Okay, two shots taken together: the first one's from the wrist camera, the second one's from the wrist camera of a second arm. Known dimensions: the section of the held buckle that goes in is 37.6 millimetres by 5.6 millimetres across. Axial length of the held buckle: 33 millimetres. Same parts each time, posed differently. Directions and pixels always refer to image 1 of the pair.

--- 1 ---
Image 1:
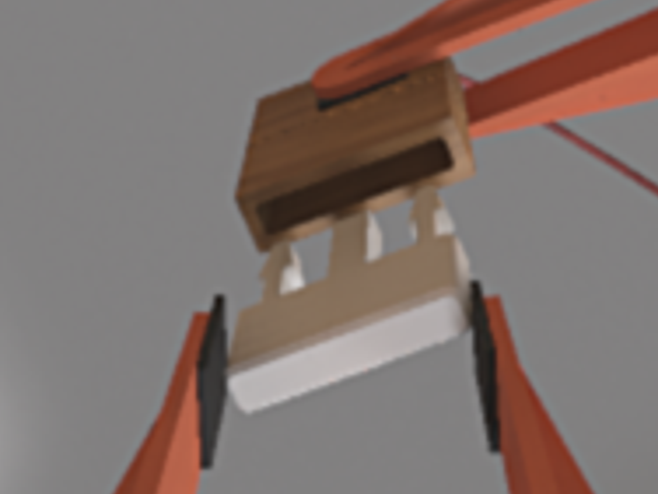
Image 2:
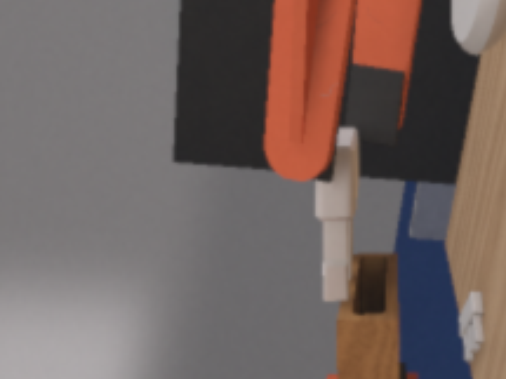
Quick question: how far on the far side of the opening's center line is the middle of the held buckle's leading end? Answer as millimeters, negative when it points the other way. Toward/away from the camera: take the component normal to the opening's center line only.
8.0

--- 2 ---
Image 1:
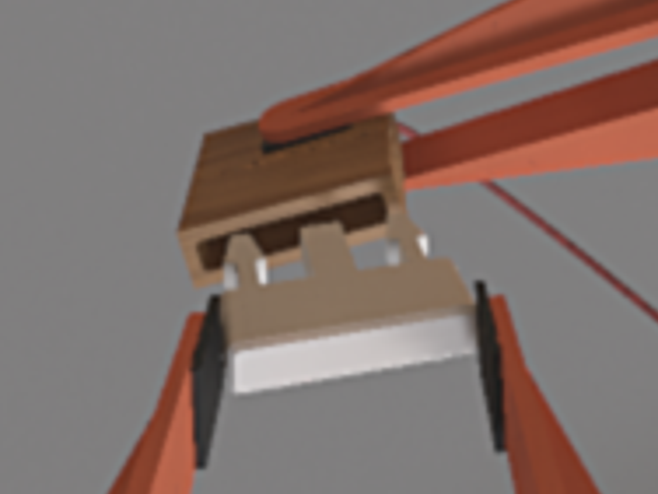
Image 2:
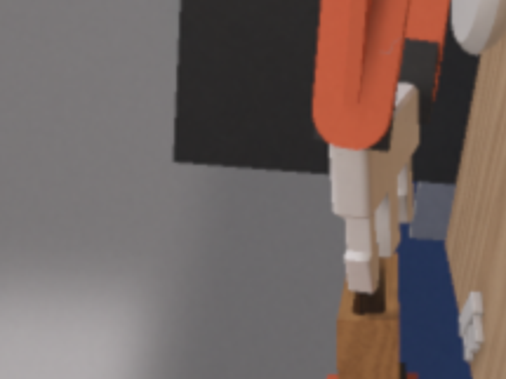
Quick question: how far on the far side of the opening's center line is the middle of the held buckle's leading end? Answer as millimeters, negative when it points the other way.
-5.4
